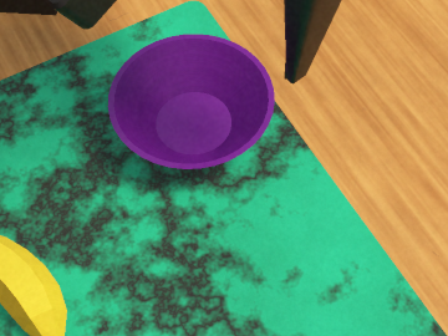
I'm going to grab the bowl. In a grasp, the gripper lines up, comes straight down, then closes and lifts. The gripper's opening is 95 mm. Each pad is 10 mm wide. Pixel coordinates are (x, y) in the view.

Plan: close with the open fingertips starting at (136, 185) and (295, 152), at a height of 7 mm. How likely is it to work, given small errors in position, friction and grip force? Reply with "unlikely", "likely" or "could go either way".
unlikely
